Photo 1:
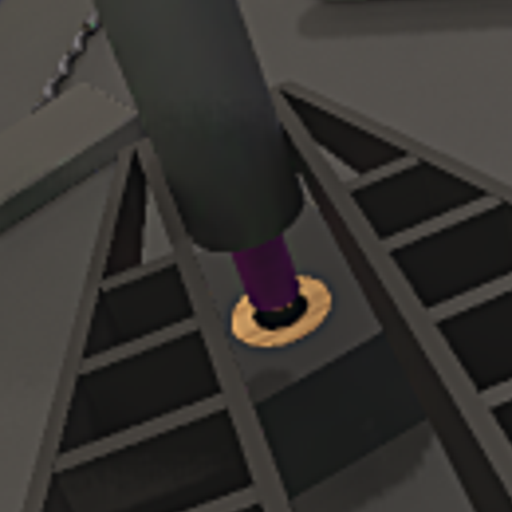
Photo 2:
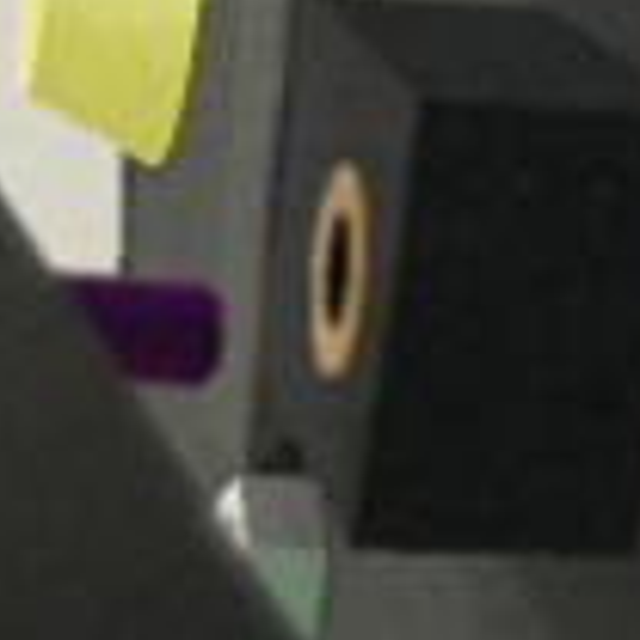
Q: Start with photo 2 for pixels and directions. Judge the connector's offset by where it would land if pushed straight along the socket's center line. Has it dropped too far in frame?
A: Yes

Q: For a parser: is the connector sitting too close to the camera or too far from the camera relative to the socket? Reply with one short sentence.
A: It is too close to the camera.

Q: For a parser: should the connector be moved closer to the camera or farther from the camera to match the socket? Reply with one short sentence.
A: It should be moved farther from the camera.

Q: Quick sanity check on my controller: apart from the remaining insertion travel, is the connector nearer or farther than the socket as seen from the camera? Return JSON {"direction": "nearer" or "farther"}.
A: {"direction": "nearer"}
